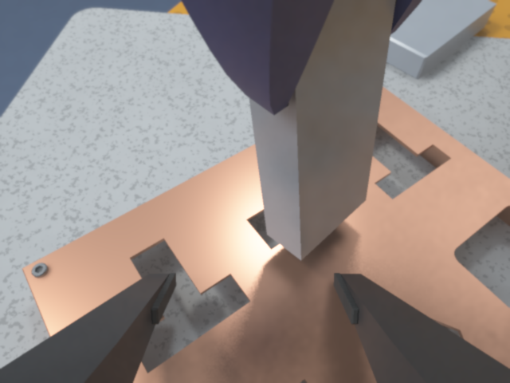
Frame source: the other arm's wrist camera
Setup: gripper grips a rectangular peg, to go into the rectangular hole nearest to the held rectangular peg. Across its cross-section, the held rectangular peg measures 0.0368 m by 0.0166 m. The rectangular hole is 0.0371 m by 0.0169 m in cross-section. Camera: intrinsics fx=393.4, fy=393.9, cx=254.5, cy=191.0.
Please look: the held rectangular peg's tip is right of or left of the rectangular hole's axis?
right
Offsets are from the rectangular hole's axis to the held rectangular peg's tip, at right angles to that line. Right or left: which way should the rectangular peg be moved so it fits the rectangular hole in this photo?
left
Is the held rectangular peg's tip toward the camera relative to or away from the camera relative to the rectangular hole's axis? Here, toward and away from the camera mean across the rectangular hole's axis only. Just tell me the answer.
toward
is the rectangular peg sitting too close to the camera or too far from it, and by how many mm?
too close to the camera, 8 mm
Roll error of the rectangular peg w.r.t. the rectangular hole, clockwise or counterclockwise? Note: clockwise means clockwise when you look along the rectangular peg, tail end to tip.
counterclockwise
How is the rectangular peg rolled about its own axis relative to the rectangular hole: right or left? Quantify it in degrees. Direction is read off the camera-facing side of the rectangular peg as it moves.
right, 8 degrees
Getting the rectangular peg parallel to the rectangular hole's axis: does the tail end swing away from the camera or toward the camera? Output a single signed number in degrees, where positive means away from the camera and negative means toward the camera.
-6
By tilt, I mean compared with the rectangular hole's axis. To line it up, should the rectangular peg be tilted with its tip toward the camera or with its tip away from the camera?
Tilt it 6° with its tip away from the camera.
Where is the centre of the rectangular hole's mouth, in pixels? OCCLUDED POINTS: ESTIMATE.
(294, 211)
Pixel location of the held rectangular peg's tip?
(317, 219)
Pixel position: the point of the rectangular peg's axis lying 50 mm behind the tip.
(319, 106)
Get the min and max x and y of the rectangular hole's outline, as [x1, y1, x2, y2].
[246, 177, 341, 249]
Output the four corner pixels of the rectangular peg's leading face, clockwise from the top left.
(271, 236), (331, 185), (361, 202), (300, 258)
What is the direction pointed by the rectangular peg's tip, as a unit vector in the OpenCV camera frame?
[0.10, 0.69, 0.72]
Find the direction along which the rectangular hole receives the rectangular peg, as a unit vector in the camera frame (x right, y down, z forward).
[-0.01, 0.58, 0.81]
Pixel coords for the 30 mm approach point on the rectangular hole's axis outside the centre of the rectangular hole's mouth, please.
(302, 165)
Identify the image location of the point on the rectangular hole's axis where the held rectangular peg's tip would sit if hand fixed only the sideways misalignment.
(296, 196)
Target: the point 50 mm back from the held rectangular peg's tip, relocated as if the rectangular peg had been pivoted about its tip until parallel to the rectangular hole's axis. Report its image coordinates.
(342, 122)
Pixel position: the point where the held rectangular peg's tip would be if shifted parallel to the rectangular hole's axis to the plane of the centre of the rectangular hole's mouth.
(313, 233)
